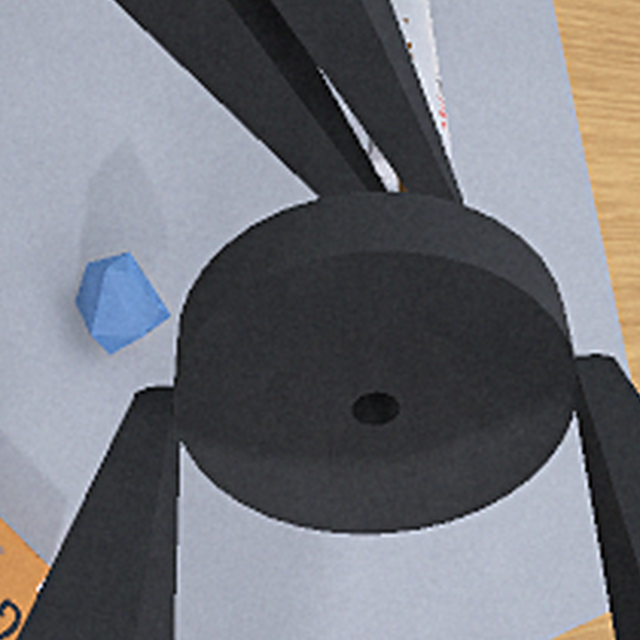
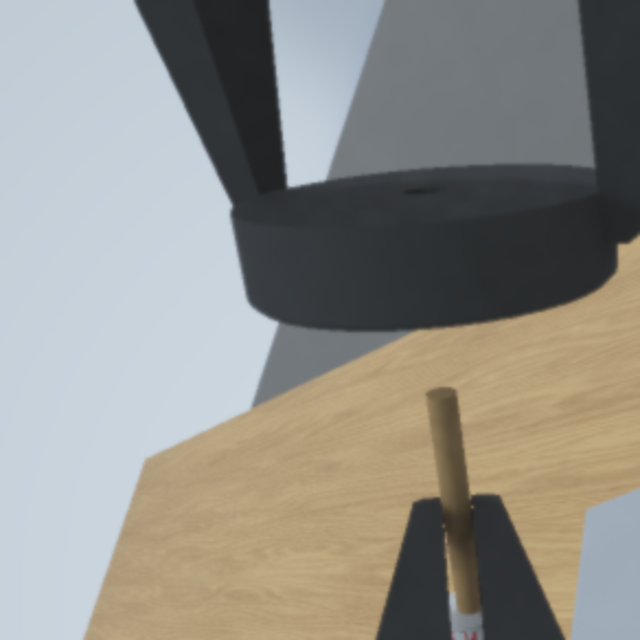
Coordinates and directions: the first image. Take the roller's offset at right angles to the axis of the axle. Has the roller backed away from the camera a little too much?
No
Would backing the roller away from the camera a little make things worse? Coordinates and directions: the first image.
No
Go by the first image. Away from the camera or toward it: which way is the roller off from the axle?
toward
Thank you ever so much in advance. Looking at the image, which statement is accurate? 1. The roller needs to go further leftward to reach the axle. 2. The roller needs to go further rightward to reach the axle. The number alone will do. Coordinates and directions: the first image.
2
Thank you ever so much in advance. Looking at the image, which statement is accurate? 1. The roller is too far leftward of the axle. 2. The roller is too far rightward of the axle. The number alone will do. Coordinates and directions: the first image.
1
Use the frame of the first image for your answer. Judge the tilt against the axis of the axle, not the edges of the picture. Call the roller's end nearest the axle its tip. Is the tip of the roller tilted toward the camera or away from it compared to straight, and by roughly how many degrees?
Toward the camera, 4°
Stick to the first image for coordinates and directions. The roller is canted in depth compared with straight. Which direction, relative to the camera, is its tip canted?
Toward the camera
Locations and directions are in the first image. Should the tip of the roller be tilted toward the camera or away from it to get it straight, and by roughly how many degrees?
Away from the camera, 4°
